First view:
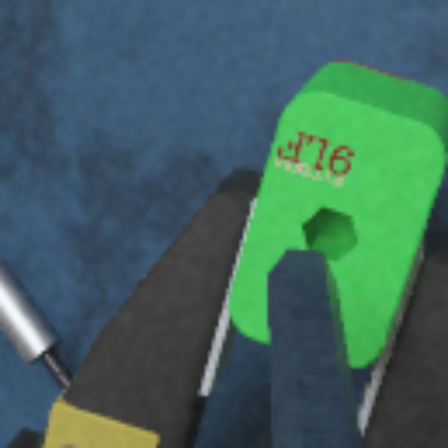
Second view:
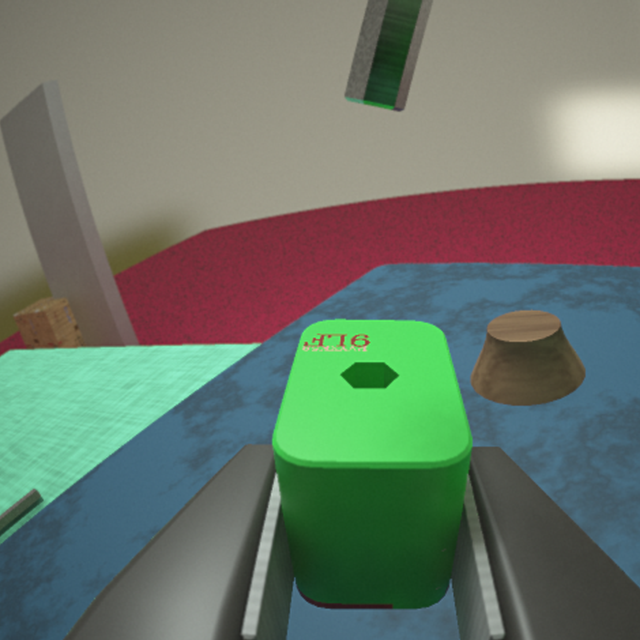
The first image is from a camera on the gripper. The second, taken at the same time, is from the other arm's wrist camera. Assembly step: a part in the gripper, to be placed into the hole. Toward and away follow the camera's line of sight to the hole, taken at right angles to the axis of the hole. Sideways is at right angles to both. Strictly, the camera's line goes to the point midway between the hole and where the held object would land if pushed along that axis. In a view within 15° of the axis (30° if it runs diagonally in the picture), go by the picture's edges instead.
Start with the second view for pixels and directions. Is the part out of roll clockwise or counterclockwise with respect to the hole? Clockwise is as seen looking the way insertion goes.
Counterclockwise

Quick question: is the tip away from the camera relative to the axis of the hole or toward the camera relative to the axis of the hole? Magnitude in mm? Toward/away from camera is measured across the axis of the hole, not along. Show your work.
The second view: tip at (373, 106), hole at (369, 374)
The first view: tip at (301, 276), hole at (330, 234)
Let g be the gap along the axis, d the offset away from the second view's camera, and s the offset to the right in the second view
s ≈ -0.2 mm
In the second view it looks 31.4 mm out along the axis: 0.86 g + 0.51 d = 31.4
In the first view it looks 5.2 mm out along the axis: 0.31 g - 0.94 d - 0.12 s = 5.2
Solving: g = 33.3 mm, d = 5.5 mm
So: Away, 5.5 mm
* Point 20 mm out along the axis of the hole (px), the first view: (307, 283)
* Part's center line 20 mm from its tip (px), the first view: (309, 358)
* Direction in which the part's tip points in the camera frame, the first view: [-0.14, -0.49, 0.86]
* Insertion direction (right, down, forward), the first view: [0.04, -0.44, 0.90]
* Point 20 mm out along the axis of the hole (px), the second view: (372, 222)
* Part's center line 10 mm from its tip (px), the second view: (393, 27)
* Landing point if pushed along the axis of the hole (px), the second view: (368, 354)
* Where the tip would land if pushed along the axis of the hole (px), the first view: (340, 195)
